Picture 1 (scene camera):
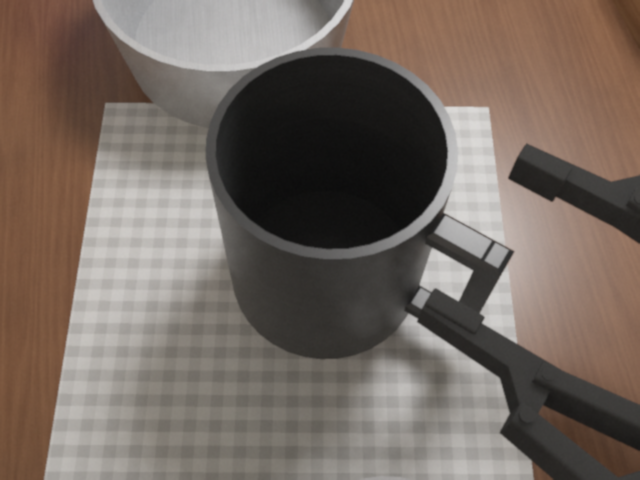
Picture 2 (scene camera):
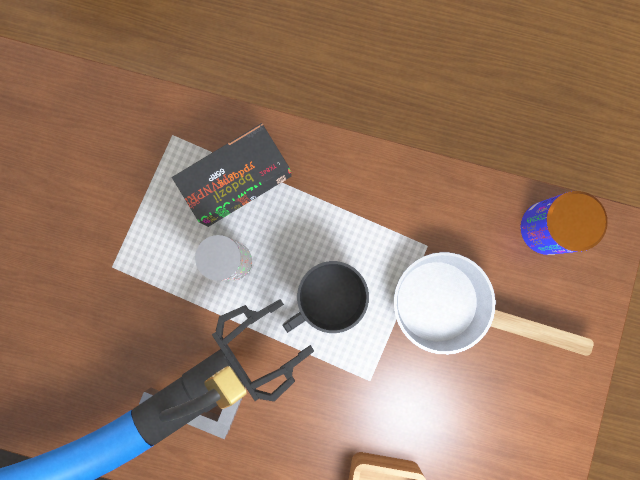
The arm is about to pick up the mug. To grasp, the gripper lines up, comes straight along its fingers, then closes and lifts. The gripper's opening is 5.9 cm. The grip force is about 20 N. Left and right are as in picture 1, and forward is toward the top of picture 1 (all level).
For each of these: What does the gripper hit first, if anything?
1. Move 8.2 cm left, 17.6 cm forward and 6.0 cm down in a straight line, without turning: The mug
